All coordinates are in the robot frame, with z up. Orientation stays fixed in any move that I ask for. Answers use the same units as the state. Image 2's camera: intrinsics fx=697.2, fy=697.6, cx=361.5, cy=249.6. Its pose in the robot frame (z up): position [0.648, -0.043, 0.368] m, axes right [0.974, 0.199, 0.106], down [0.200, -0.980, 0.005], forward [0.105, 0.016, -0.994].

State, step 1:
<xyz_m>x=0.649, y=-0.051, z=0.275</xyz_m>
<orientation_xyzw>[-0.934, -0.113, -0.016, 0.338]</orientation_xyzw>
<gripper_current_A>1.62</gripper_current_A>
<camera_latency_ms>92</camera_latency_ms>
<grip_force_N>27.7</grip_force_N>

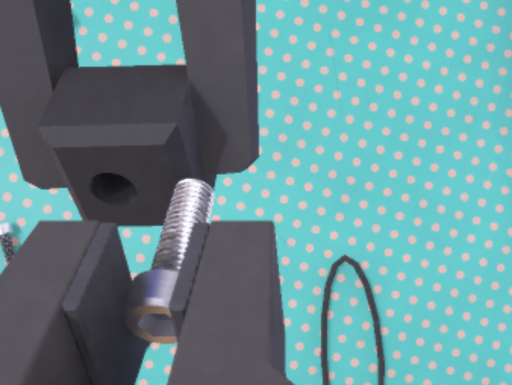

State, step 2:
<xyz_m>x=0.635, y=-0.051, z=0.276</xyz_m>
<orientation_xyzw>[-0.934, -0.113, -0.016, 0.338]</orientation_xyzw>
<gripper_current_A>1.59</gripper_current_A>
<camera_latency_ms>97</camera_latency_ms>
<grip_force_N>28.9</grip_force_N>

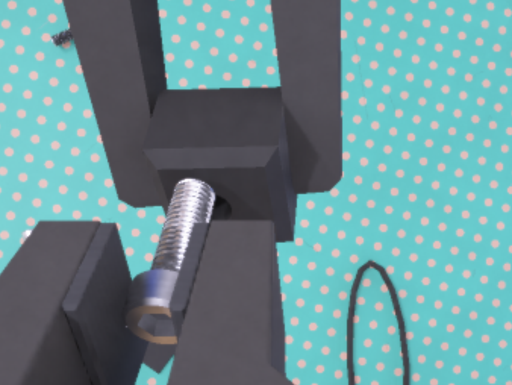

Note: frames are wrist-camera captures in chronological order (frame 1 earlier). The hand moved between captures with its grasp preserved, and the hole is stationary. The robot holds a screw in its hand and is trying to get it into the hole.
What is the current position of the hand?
x=0.635, y=-0.051, z=0.276
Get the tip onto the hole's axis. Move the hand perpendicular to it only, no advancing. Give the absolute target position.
x=0.637, y=-0.054, z=0.272
